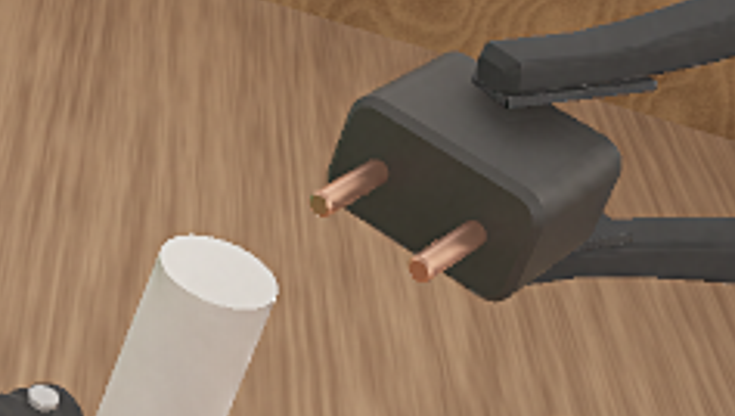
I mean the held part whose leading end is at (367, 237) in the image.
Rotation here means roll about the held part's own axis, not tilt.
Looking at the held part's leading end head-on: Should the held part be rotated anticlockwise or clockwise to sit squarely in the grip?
Anticlockwise
